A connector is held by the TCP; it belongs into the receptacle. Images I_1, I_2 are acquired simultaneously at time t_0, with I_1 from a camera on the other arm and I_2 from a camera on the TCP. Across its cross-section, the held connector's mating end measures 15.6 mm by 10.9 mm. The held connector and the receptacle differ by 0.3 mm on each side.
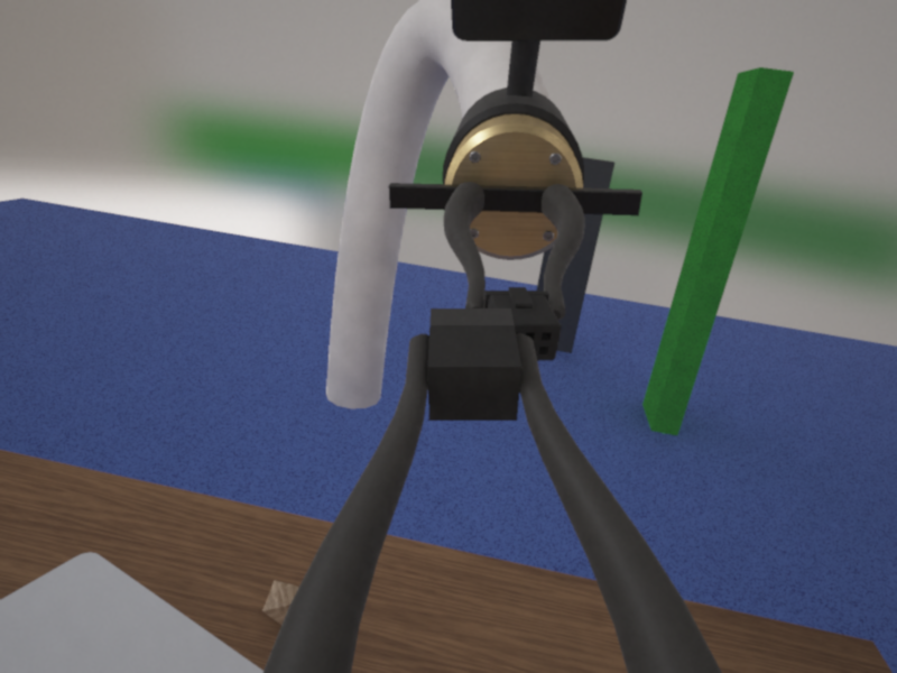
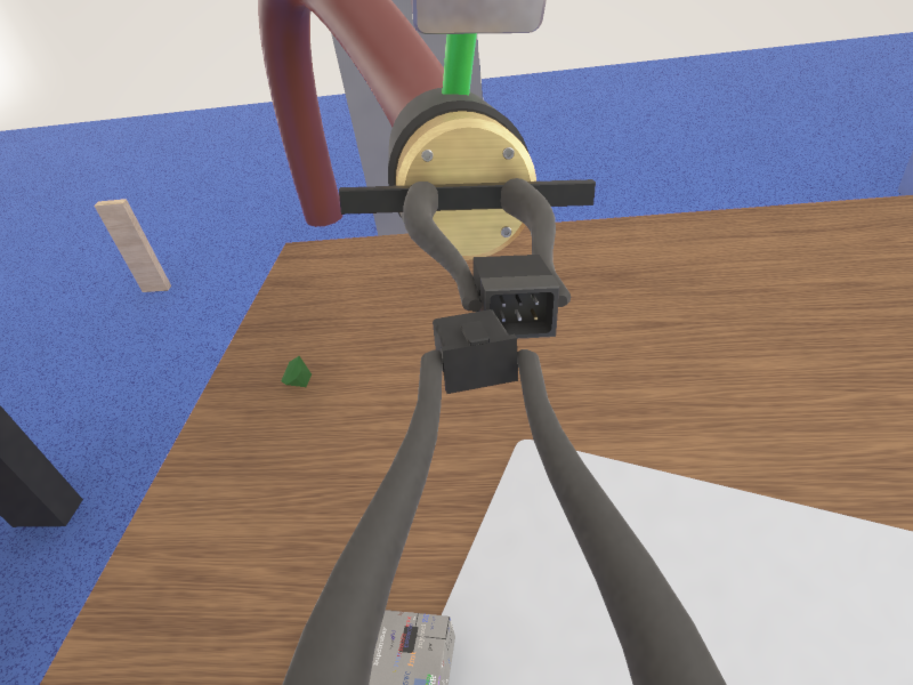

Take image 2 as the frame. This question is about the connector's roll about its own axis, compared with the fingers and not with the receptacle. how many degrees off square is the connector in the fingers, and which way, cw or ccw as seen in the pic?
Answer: 4.1° ccw
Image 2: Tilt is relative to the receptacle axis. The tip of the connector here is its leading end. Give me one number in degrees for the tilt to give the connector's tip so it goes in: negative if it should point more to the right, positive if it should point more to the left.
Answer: -6.5°
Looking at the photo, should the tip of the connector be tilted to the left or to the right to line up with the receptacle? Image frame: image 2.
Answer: To the right.
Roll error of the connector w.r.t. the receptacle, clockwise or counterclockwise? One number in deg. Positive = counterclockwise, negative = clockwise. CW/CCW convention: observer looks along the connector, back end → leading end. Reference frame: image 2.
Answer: 3.9
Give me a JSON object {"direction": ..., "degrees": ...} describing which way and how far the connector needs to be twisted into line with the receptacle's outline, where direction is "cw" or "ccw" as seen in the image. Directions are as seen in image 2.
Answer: {"direction": "cw", "degrees": 3.9}
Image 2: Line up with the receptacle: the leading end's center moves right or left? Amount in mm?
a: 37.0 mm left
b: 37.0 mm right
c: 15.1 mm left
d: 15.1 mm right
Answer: d
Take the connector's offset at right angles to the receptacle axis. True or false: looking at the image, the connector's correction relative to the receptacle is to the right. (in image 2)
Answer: True
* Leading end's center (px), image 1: (528, 343)
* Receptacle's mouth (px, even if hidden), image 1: (470, 333)
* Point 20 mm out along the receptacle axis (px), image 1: (467, 293)
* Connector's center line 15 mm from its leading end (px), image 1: (515, 313)
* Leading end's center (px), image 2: (464, 332)
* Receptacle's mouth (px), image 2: (521, 314)
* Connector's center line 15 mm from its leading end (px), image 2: (479, 361)
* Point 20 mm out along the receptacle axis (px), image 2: (538, 352)
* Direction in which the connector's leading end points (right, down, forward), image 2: [-0.21, -0.46, 0.86]
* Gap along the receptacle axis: 1.1 mm
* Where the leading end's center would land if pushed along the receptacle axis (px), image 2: (463, 330)
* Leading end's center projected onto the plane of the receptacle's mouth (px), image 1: (529, 346)
